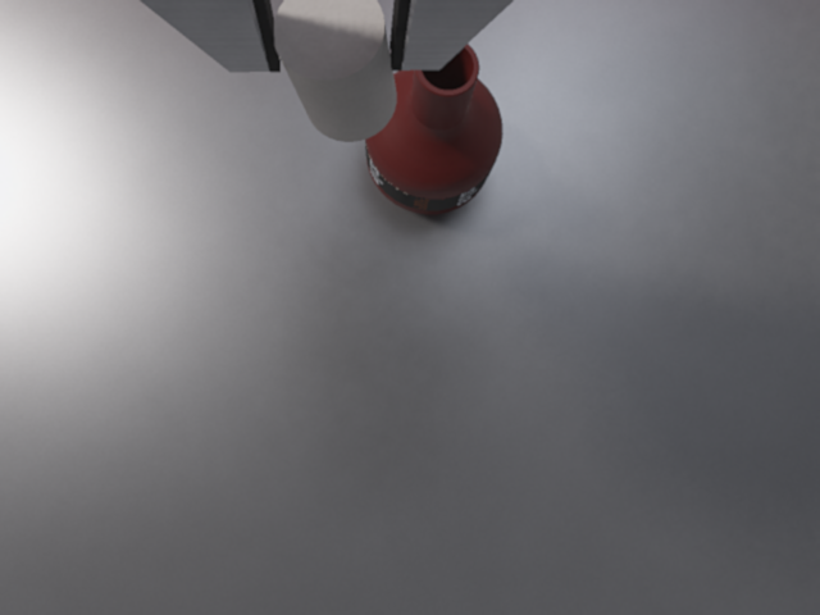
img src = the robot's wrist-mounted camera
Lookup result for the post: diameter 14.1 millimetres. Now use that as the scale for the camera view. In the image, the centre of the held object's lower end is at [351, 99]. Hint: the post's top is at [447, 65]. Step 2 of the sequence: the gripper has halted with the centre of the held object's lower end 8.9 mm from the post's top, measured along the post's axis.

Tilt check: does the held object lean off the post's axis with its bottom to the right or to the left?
Right
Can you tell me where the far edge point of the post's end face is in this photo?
[449, 35]
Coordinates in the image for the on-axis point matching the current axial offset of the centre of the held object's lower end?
[452, 42]
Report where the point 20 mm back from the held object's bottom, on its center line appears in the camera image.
[331, 39]
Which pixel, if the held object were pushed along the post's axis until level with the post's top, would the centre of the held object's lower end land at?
[352, 119]
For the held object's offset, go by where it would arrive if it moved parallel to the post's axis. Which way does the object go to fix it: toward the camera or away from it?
Away from the camera, 14 mm.
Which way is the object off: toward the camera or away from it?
Toward the camera, 14 mm.
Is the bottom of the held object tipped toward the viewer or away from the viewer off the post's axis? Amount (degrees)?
Toward, 1°
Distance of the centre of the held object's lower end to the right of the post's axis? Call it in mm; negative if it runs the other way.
-19
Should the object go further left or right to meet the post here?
right
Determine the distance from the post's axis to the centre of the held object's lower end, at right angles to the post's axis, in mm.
24 mm
